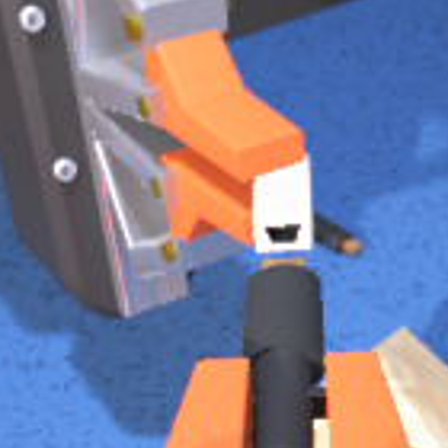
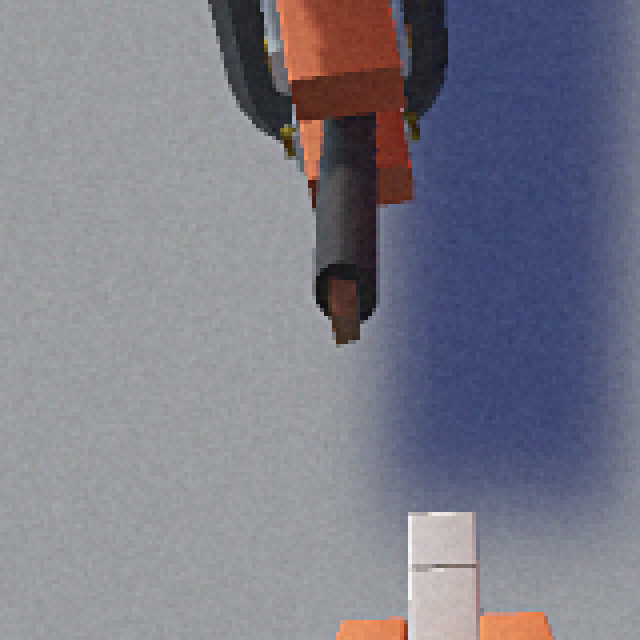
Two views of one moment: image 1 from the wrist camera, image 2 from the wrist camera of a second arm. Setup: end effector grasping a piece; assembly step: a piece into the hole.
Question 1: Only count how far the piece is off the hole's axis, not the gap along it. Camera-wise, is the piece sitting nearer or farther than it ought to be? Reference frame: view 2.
farther
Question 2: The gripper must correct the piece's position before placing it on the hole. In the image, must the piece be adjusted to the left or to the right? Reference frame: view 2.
To the right
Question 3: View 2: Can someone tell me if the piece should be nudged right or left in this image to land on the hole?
It should be nudged right.
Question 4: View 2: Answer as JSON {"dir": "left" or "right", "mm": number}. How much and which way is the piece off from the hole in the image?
{"dir": "left", "mm": 10}
